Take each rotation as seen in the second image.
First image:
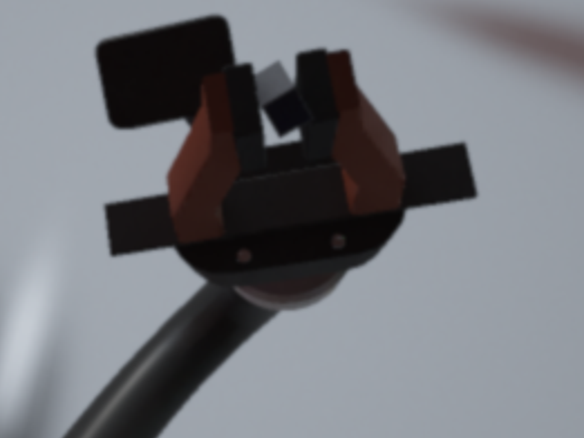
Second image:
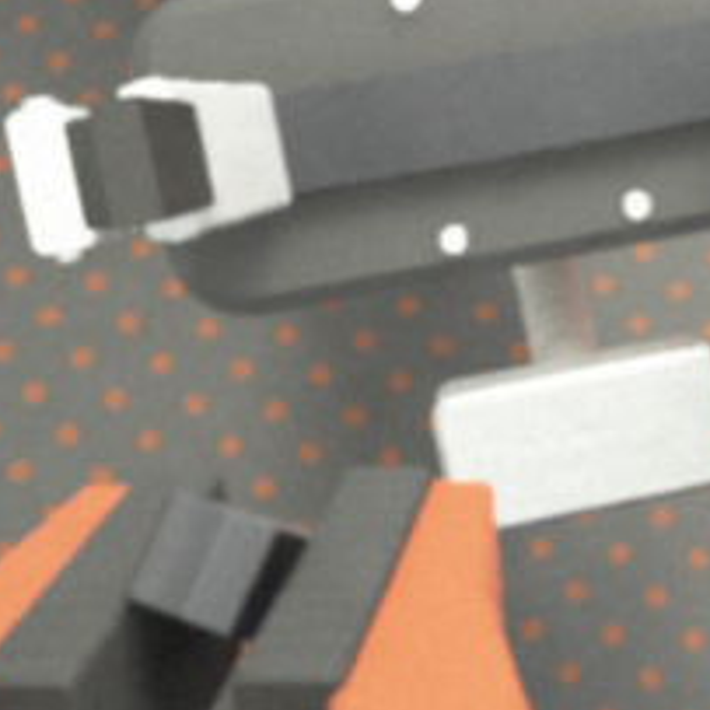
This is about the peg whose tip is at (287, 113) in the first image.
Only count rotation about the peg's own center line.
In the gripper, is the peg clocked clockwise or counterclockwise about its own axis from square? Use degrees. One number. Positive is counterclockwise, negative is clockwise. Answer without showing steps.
-21.0
